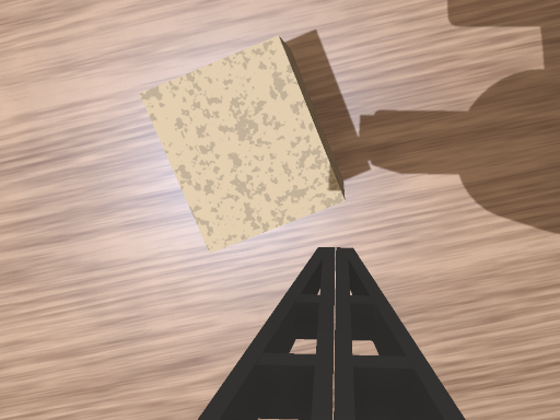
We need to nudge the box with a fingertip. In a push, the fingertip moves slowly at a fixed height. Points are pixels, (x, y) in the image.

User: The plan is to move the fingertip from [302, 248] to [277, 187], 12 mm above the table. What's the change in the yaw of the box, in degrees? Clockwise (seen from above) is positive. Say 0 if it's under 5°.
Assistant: 0
